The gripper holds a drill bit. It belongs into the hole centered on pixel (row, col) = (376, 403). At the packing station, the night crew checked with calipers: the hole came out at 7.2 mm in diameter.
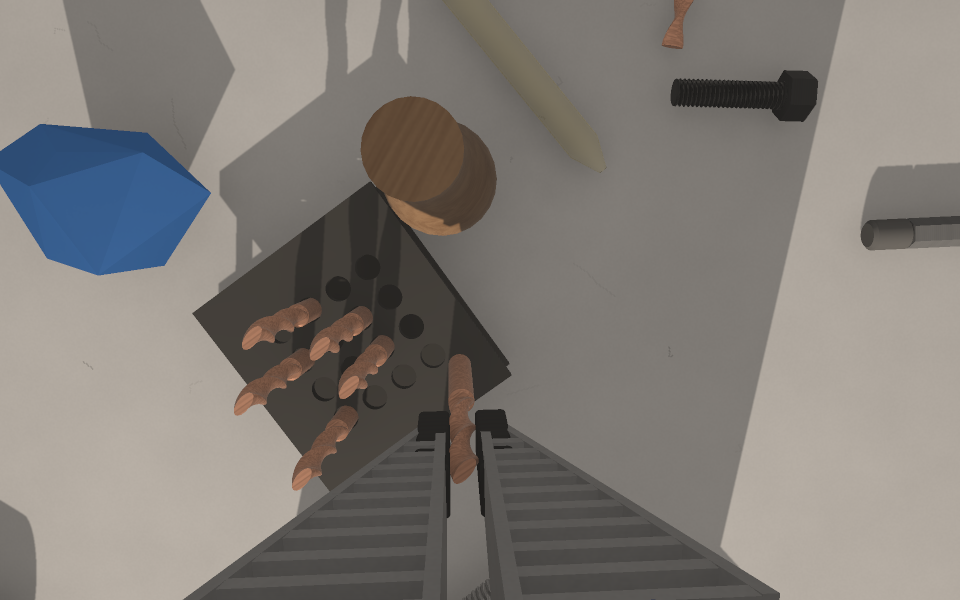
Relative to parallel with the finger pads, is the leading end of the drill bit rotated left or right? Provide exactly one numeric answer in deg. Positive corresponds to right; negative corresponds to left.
0
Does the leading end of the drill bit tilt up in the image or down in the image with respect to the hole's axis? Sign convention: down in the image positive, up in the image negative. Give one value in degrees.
-7
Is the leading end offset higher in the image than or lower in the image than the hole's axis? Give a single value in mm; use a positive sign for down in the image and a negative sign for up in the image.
-5
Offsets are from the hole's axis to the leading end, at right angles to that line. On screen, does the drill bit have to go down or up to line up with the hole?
Down
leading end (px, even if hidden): (459, 364)
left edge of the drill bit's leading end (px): (450, 364)
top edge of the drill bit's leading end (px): (459, 355)
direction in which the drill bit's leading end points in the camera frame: [-0.04, -0.22, 0.97]
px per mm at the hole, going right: 3.5
